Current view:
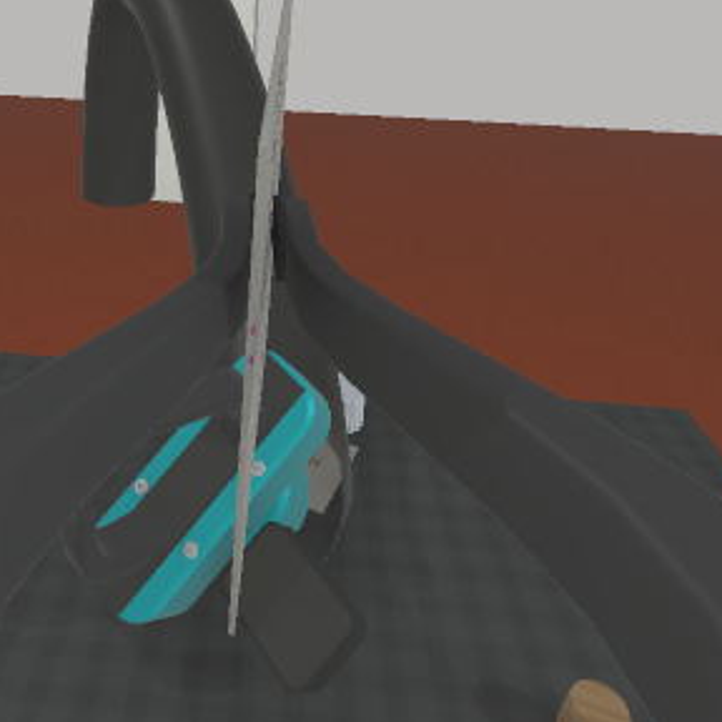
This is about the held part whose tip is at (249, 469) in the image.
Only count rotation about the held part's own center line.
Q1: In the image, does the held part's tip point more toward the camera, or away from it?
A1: Away
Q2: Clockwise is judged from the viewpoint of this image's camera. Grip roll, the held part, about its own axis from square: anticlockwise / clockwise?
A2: Clockwise
